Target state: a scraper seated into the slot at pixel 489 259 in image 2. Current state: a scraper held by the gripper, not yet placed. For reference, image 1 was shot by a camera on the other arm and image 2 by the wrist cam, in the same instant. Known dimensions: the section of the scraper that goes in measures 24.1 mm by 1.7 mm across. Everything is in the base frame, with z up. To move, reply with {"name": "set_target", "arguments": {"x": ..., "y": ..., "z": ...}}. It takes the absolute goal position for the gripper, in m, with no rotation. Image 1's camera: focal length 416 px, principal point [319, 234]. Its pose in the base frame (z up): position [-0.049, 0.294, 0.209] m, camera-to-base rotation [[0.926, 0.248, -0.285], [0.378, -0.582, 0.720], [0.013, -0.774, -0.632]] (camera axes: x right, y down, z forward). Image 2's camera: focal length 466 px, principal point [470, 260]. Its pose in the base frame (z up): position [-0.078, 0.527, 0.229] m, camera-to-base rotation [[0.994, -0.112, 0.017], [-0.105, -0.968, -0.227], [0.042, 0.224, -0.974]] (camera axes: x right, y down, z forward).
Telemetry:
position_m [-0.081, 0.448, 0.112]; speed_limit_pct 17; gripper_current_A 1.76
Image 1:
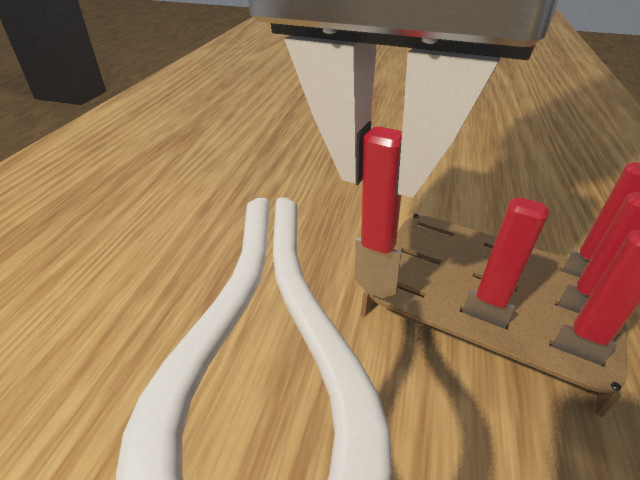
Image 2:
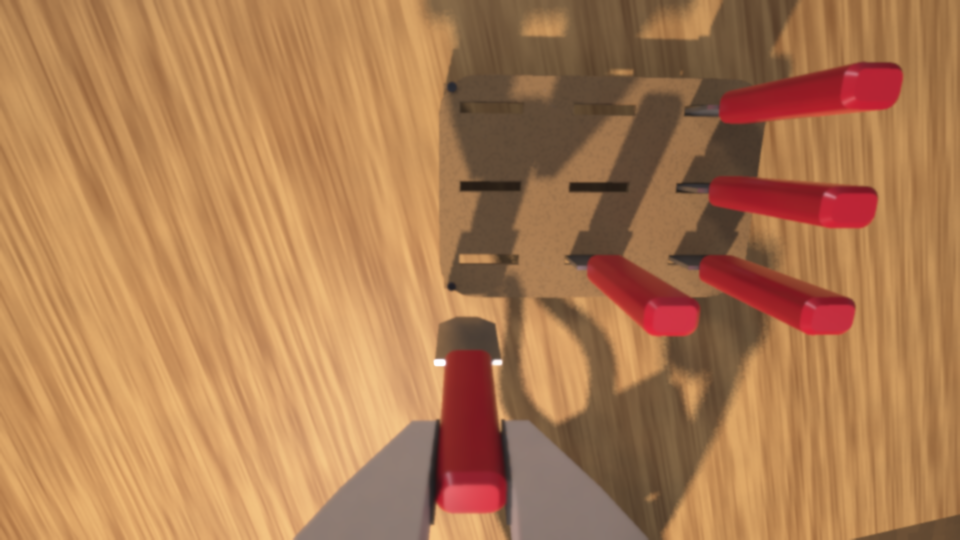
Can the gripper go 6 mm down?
{"name": "set_target", "arguments": {"x": -0.081, "y": 0.448, "z": 0.106}}

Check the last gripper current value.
1.76 A

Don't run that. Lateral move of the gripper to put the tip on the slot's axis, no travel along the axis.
{"name": "set_target", "arguments": {"x": -0.068, "y": 0.471, "z": 0.112}}
